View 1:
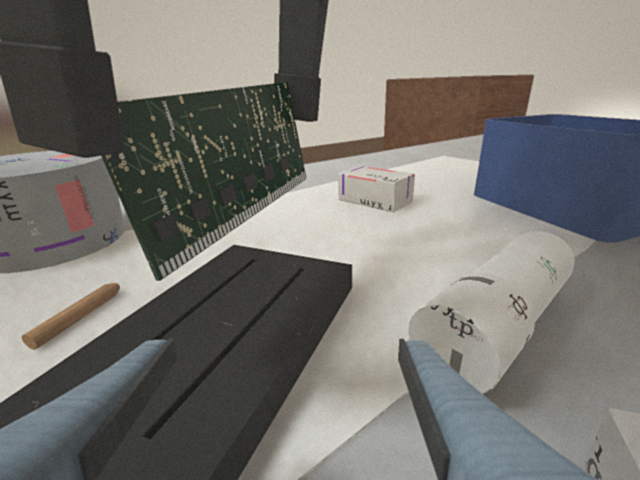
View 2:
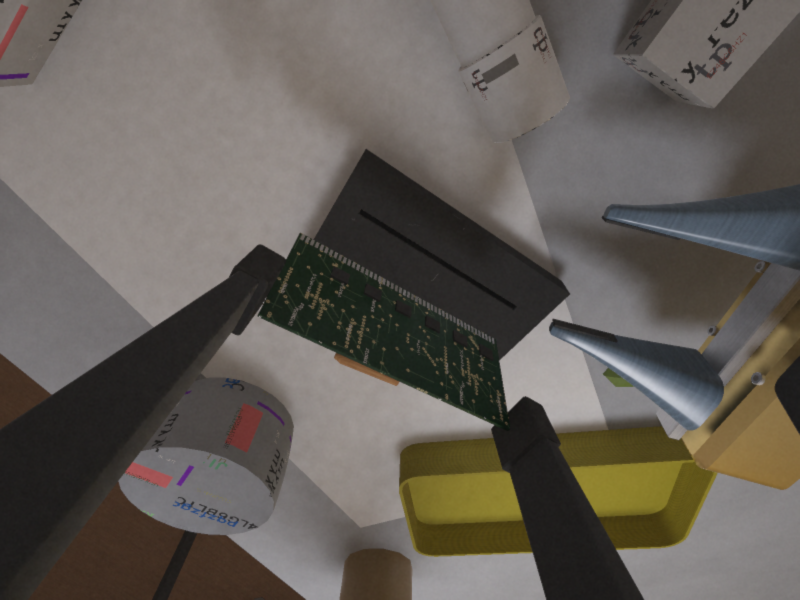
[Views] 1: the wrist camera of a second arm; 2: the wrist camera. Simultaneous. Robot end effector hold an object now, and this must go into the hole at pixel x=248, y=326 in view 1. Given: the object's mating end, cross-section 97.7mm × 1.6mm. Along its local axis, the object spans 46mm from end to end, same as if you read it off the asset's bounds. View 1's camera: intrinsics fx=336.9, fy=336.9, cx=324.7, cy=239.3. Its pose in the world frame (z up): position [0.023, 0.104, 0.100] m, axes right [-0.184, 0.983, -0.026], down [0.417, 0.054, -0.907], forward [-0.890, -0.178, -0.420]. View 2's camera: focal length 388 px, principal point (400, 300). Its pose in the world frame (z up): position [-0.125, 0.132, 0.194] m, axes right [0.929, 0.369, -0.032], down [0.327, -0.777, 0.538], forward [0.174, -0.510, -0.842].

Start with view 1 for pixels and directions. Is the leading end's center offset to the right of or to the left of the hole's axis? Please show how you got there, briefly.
Leading end at (253, 214), hole at (248, 326)
Gap along the axis ≈ 39.5 mm
Pushed straight in, it lands at (264, 298)
Its miss has a component of 18.7 px to the right
Scale that way ≈ 2.44 px/mm
Offset = 18.7 / 2.44 = 7.7 mm
So: right
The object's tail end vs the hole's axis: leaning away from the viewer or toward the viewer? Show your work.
If it were straight, the object would be seen about 70° from end-on
It's seen about 73° from end-on
Its tail end leans 73 - 70 = 3° away from the viewer, so its leading end points toward the viewer
So: away
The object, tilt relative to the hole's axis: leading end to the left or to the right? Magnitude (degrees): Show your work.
Leading end at (253, 214)
30 mm back along its center line: (232, 137)
If it were straight, that would be at (244, 136)
The difference has a component of 11.6 px to the left
At about 2.85 px/mm, that's 11.6 / 2.85 = 4.1 mm
Its tail end leans asin(4.1 / 30) = 8° that way, so its leading end points to the right
So: right, 8°
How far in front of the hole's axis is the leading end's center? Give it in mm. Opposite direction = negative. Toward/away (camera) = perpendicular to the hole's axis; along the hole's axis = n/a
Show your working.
View 1: leading end at (253, 214), hole at (248, 326)
View 2: leading end at (406, 291), hole at (442, 263)
Let g be the gap along the axis, d the offset away from view 1's camera, and s the offset to the right in view 1
s ≈ 7.7 mm
In view 1 it looks 41.9 mm out along the axis: 0.79 g + 0.61 d - 0.02 s = 41.9
In view 2 it looks -16.8 mm across the axis (right is positive): -0.99 d + 0.11 s = -16.8
Solving: g = 39.5 mm, d = 17.8 mm
So: -17.8
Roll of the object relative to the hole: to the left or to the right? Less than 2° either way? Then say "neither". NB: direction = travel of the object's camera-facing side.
neither
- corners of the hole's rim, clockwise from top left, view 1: (299, 268), (303, 269), (155, 432), (148, 429)
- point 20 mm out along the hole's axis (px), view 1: (242, 282)
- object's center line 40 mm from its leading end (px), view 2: (399, 365)
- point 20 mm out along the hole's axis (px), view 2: (445, 282)
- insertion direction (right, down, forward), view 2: [0.03, -0.54, 0.84]
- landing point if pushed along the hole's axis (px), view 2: (407, 251)
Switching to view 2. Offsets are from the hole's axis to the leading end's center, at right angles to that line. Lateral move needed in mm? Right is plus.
17.6 mm
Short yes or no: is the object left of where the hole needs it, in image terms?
Yes
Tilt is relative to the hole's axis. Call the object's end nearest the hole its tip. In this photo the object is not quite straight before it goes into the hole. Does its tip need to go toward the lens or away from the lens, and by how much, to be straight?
Away from the lens, 8°
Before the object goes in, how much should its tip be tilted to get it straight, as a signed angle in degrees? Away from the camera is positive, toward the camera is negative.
+8°
